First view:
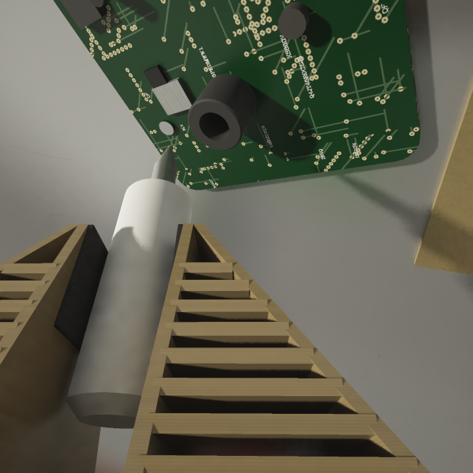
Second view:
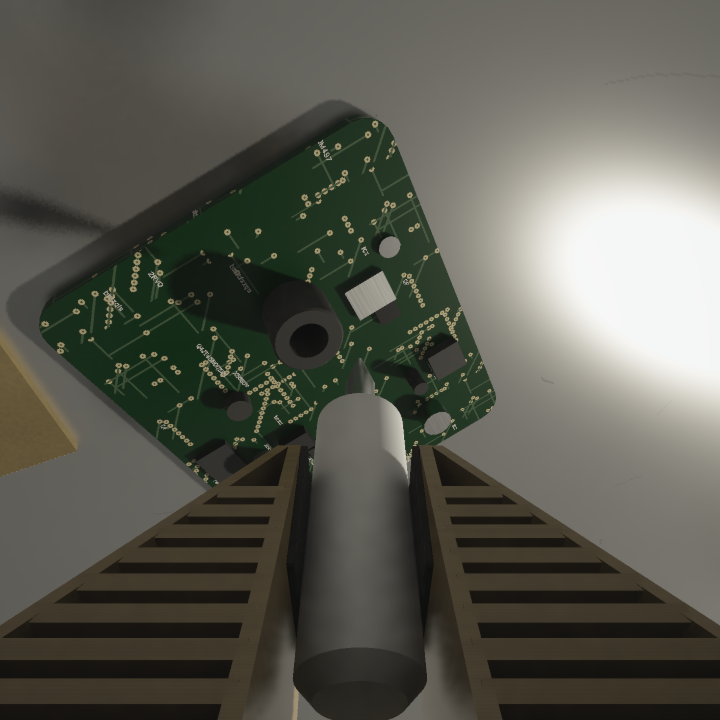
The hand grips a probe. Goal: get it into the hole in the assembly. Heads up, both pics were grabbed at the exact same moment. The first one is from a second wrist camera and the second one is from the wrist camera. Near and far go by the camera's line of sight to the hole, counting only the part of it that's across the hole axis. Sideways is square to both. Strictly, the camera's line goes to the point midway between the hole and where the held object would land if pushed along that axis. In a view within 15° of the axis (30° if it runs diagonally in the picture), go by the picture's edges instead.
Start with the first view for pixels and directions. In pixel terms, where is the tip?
(170, 146)
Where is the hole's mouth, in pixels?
(214, 127)
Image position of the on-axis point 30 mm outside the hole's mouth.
(157, 217)
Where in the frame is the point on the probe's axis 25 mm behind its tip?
(153, 231)
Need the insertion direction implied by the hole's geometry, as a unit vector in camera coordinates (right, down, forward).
[0.32, -0.75, 0.58]
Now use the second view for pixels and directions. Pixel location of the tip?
(359, 359)
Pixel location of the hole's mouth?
(309, 340)
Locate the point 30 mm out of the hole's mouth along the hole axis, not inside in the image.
(357, 445)
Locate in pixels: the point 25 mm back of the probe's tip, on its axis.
(359, 460)
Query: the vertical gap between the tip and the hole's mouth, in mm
9.4
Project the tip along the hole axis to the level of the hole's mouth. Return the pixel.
(344, 333)
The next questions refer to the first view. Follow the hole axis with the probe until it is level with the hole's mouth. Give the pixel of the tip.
(186, 123)
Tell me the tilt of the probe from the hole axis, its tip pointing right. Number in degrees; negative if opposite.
-15
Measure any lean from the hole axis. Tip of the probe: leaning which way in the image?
Left
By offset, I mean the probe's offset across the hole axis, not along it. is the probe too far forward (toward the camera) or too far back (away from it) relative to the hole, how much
too far back, 4.2 mm
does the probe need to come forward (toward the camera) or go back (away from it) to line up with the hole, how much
forward, 4.2 mm
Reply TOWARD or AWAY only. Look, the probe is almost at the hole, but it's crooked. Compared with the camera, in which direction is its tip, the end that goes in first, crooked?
AWAY
